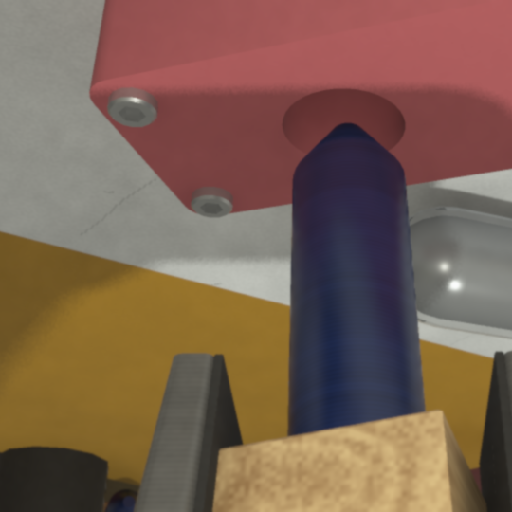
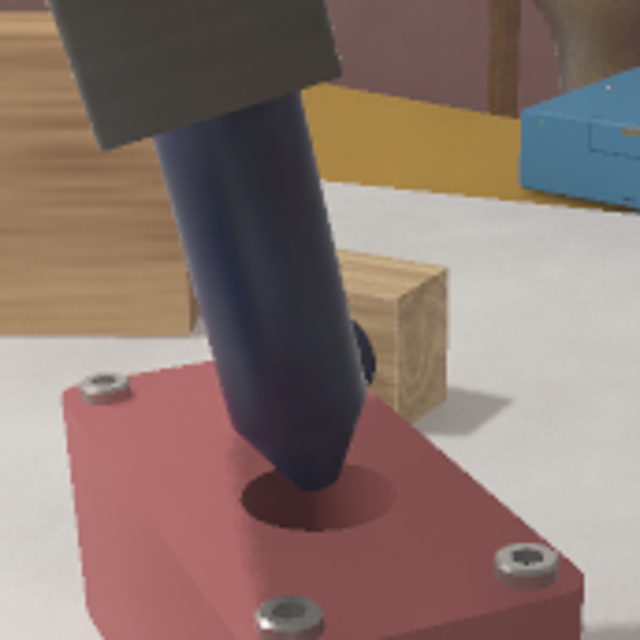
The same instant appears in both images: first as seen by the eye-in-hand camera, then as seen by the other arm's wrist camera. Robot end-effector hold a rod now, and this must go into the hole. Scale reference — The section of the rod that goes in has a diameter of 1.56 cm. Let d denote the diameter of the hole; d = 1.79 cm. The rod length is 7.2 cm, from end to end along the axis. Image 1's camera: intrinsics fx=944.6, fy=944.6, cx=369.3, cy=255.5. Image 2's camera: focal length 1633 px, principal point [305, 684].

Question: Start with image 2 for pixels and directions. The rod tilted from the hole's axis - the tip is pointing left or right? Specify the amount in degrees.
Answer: right, 11°
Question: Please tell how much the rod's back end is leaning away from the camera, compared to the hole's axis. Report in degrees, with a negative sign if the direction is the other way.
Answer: 1
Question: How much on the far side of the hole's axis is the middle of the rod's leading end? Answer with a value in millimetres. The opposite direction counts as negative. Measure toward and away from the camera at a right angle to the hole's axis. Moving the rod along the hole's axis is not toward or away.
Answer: 0.5
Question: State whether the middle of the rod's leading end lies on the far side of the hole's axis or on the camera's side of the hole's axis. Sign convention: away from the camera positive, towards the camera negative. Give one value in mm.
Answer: 0.5
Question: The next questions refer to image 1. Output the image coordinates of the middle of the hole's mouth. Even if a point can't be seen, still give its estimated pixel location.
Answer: [343, 127]
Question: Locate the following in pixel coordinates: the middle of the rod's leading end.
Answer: [347, 135]
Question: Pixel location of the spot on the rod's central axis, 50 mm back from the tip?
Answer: [357, 447]
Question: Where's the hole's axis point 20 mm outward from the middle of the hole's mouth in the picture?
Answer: [342, 248]
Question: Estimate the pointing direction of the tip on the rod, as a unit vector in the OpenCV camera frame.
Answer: [-0.04, -0.77, 0.63]
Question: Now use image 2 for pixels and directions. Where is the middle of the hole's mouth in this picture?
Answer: [318, 495]
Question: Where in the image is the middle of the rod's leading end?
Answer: [317, 481]
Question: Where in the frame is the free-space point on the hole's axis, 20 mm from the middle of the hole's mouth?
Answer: [313, 326]
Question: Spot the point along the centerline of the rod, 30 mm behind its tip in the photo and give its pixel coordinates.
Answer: [253, 223]
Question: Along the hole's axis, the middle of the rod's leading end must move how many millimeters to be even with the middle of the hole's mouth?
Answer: 1.5 mm
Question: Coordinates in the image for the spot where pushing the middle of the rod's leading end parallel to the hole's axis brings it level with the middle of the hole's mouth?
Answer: [318, 493]
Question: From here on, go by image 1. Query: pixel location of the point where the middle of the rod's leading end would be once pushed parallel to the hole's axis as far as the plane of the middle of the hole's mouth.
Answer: [347, 126]
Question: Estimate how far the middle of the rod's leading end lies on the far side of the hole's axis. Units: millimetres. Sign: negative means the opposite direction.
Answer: -0.1
